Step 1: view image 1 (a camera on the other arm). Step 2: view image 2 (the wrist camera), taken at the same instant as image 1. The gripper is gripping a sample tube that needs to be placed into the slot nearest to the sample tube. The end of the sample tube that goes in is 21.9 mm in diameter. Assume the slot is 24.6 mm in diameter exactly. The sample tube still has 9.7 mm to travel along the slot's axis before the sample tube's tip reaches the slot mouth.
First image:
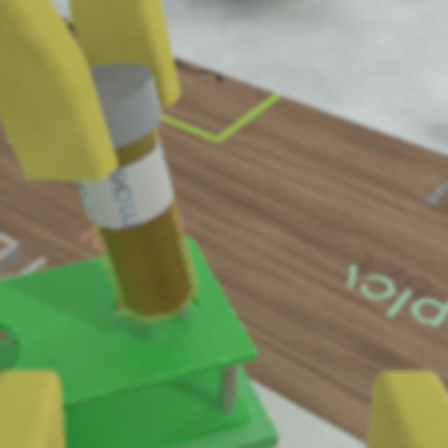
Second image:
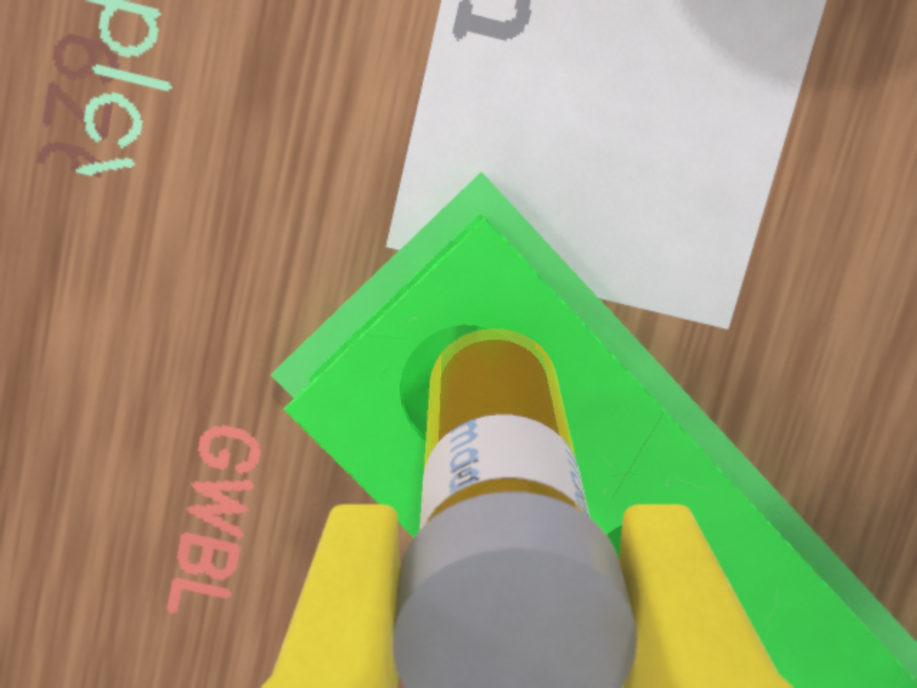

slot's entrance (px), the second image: (466, 390)
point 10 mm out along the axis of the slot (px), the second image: (467, 403)
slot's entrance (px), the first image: (155, 308)
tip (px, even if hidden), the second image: (493, 384)
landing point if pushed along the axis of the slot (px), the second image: (490, 373)
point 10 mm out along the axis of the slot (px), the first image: (155, 282)
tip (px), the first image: (159, 297)
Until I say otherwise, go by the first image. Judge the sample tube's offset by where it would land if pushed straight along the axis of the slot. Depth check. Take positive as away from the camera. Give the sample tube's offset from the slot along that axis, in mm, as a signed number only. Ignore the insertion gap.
-5.5
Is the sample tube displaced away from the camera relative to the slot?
No
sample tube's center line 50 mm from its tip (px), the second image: (508, 572)
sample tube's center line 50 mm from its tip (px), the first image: (110, 134)
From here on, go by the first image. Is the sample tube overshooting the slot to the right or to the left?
right
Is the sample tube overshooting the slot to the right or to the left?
right
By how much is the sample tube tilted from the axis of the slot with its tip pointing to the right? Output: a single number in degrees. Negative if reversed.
13
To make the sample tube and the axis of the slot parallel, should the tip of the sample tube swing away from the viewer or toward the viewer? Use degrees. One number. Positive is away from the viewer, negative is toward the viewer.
7
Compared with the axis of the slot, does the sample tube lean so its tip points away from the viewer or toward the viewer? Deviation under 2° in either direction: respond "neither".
toward
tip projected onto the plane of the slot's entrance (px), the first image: (159, 322)
